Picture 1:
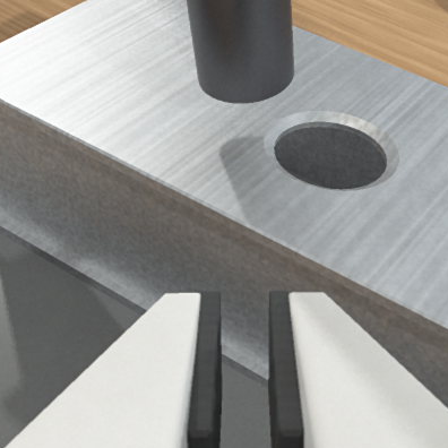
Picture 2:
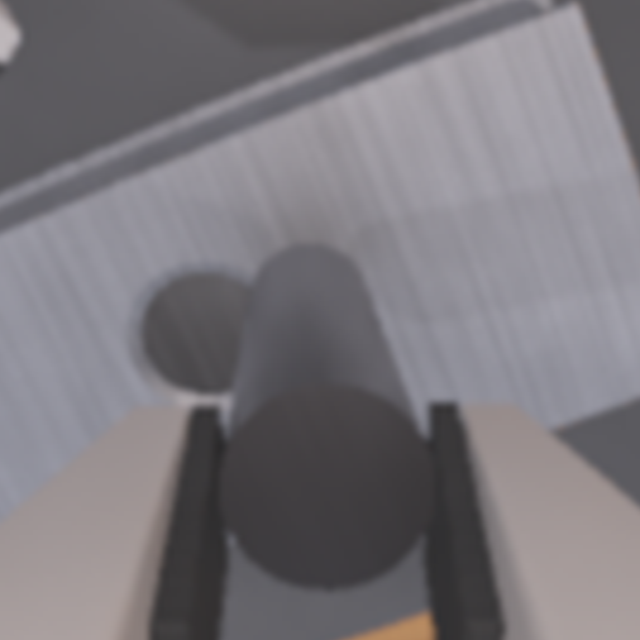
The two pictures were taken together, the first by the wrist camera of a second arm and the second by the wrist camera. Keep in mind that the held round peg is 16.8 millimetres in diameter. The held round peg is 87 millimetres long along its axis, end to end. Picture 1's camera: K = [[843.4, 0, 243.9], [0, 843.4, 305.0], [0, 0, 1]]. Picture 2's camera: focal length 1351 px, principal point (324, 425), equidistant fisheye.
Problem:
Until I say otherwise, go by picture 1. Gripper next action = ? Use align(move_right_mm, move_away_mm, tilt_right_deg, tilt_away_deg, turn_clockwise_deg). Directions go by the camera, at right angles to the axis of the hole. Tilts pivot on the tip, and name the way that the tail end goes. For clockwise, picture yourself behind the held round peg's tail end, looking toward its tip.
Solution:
align(16.6, -6.0, 9, 6, 0)
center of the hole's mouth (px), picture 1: (331, 148)
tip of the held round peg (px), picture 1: (246, 73)
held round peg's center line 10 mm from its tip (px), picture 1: (241, 22)
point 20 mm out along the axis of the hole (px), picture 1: (351, 43)
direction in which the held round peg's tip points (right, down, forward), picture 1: [0.08, 0.64, 0.77]
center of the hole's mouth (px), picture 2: (206, 337)
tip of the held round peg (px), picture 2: (309, 302)
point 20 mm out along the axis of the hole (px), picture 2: (195, 393)
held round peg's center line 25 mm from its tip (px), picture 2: (312, 336)
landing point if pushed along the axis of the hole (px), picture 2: (309, 281)
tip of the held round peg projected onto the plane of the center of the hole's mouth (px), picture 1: (241, 116)
